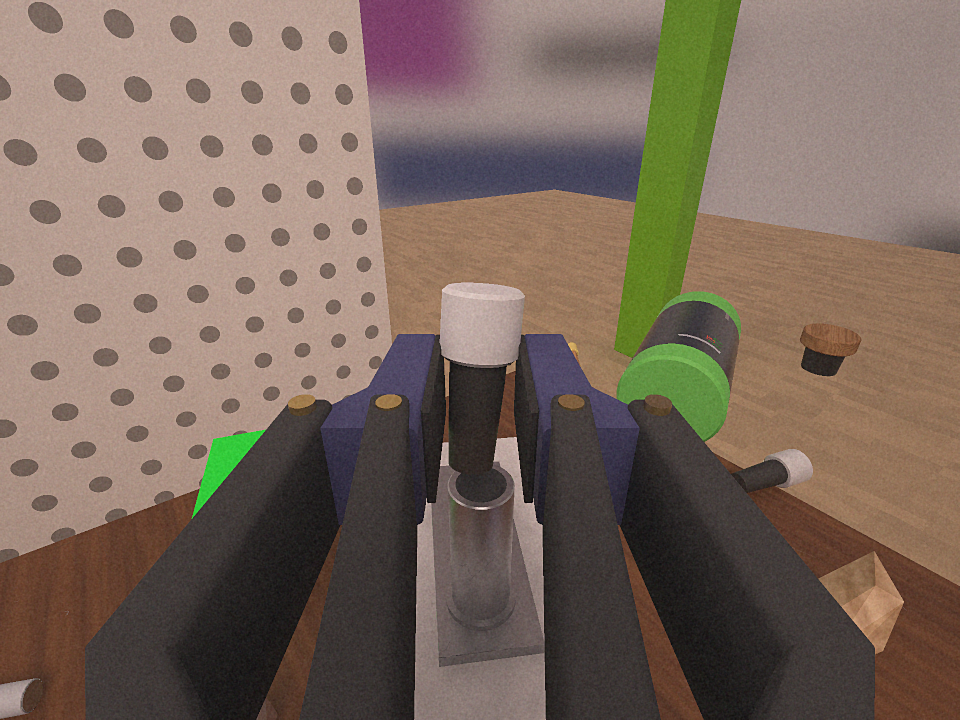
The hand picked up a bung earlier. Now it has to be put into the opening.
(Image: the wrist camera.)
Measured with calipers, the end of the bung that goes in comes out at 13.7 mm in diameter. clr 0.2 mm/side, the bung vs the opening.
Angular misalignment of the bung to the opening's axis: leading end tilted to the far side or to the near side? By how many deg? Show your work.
Leading end at (470, 462)
30 mm back along its center line: (479, 351)
If it were straight, that would be at (469, 359)
The difference has a component of 10.5 px to the far side
At about 1.94 px/mm, that's 10.5 / 1.94 = 5.4 mm
Its rear end leans asin(5.4 / 30) = 10° that way, so its leading end points to the near side
Answer: Near side, 10°
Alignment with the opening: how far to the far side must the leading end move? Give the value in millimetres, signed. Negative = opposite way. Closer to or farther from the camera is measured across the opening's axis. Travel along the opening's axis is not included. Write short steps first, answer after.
Leading end at (470, 462), opening at (481, 483)
Gap along the axis ≈ 9.4 mm
Pushed straight in, it lands at (471, 490)
Its miss has a component of 6.6 px to the near side
Scale that way ≈ 2.6 px/mm
Offset = 6.6 / 2.6 = 2.5 mm
Answer: 2.5
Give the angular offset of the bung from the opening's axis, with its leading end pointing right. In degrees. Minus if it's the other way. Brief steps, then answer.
Leading end at (470, 462)
30 mm back along its center line: (479, 351)
If it were straight, that would be at (469, 359)
The difference has a component of 9.6 px right
At about 4.28 px/mm, that's 9.6 / 4.28 = 2.2 mm
Its rear end leans asin(2.2 / 30) = 4° that way, so its leading end points left
Answer: -4
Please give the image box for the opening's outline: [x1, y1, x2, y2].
[455, 466, 506, 502]
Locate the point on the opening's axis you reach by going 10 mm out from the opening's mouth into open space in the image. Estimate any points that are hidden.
(481, 454)
